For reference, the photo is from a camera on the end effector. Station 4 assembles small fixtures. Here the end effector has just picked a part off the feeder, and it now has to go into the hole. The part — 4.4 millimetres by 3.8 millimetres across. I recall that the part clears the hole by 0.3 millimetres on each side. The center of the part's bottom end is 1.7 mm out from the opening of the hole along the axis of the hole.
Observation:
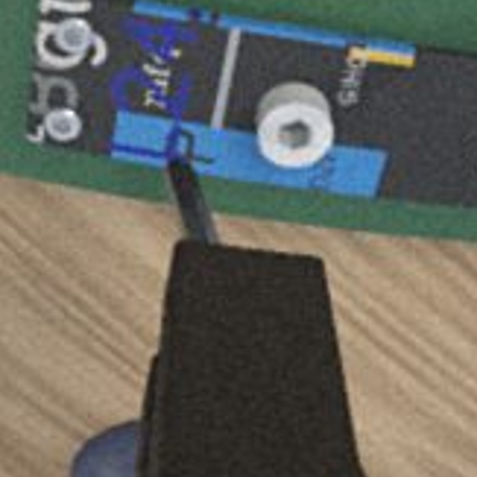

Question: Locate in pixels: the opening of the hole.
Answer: [295, 137]

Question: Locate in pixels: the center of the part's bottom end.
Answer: [177, 169]

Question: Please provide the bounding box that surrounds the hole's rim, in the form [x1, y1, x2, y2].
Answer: [277, 122, 312, 152]

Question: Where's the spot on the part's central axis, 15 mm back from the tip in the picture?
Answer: [193, 217]

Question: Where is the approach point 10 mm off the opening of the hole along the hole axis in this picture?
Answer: [298, 177]

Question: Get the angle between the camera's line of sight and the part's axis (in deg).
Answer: 25 deg

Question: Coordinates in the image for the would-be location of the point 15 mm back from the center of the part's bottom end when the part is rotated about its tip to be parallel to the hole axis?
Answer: [170, 234]

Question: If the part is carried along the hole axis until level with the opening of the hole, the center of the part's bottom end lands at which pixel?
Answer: [178, 162]

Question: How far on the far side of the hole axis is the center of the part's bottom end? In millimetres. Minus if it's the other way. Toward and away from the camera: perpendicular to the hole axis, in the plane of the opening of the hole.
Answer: 4.6

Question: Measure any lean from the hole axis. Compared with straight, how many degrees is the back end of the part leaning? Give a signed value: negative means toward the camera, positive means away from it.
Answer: -10°

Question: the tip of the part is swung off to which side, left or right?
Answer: left
